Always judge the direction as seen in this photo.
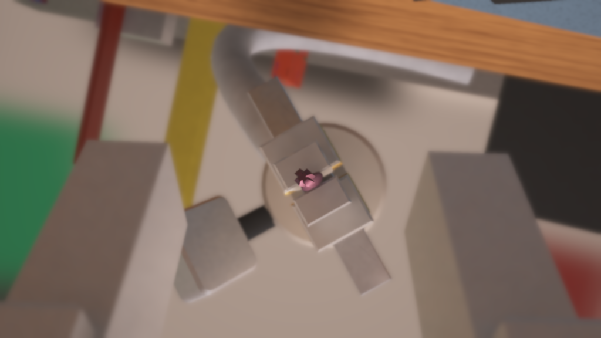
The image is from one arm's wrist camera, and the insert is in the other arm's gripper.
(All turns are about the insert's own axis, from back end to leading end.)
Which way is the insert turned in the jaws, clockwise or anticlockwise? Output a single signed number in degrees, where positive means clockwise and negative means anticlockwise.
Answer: -14
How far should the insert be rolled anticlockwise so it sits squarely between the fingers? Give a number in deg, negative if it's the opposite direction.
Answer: -14
